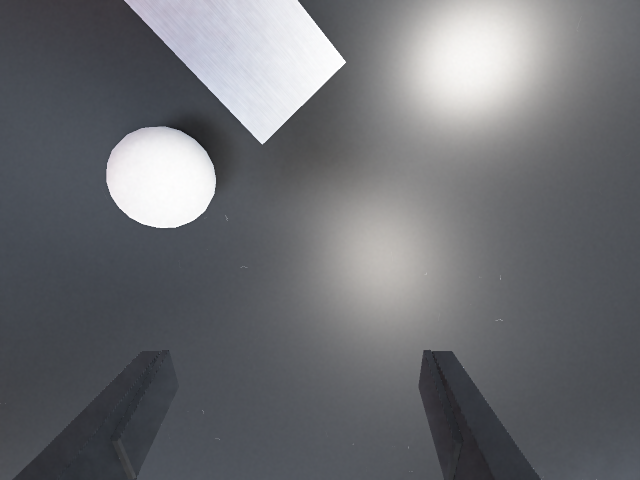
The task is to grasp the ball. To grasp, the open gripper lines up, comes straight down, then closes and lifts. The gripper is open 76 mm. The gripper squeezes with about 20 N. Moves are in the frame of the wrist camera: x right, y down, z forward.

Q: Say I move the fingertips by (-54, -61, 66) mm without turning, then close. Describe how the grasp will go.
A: It's held firmly, and lifts cleanly.

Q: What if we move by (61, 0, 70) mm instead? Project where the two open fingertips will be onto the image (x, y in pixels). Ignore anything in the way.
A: (351, 318) and (502, 317)

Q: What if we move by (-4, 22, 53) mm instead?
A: (214, 373) and (378, 373)

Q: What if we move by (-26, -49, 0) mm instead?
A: (92, 211) and (335, 208)

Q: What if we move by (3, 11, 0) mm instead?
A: (185, 402) and (431, 403)

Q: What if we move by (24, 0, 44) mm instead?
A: (271, 331) and (446, 330)

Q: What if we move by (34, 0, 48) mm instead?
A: (294, 328) and (465, 328)

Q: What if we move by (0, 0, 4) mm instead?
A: (179, 363) and (416, 363)

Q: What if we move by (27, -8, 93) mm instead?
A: (289, 295) and (422, 295)
